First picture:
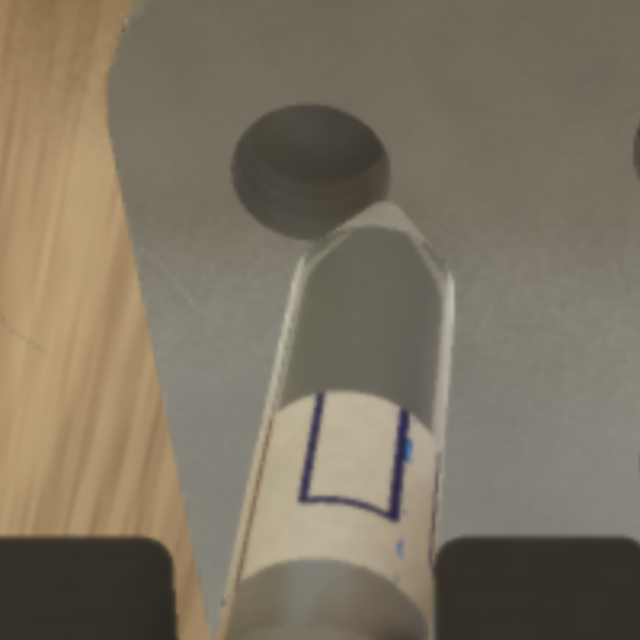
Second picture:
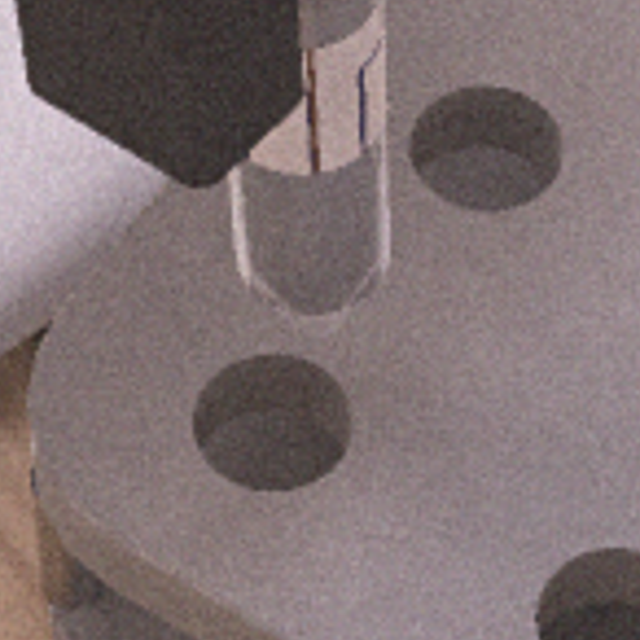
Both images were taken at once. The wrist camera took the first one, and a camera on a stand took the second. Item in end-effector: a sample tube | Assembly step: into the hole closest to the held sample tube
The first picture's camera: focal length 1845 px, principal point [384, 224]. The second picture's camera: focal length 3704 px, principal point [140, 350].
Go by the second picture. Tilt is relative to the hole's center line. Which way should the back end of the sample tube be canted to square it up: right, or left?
It should be canted right.
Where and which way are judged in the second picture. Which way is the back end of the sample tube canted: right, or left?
It's canted left.
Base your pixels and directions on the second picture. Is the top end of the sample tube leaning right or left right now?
Left
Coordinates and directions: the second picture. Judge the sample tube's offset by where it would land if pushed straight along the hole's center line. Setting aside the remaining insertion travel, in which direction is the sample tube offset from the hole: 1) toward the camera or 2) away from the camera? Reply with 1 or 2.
2
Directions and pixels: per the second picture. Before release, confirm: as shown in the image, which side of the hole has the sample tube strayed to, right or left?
Right
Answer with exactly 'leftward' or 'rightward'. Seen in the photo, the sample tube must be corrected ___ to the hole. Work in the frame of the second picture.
leftward
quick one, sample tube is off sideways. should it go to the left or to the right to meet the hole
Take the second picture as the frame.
to the left
